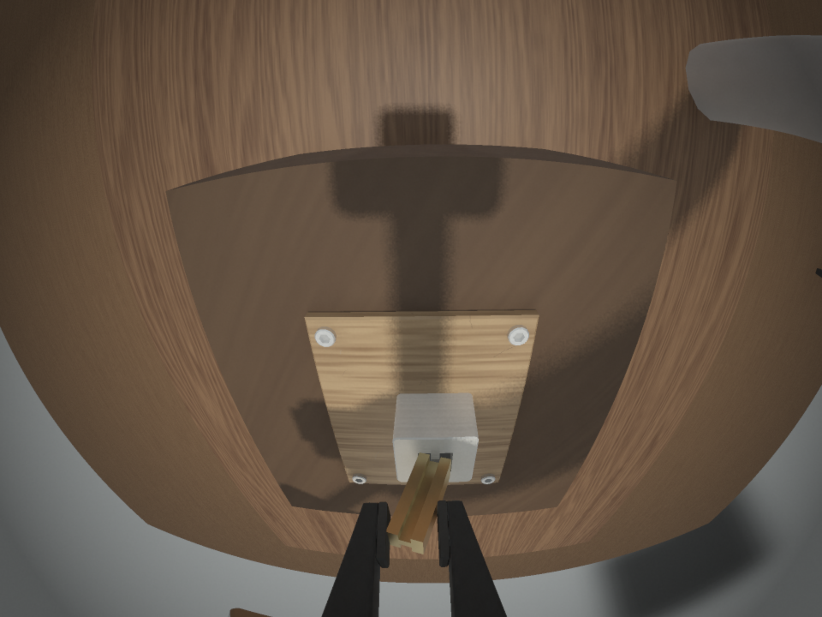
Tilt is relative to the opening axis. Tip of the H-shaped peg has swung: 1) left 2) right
2

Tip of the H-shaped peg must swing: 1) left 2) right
1

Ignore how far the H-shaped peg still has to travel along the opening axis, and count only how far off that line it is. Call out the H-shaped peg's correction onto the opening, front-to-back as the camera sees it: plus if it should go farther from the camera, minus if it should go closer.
+1 mm

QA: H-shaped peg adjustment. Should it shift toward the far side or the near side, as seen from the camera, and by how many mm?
Far side, 1 mm
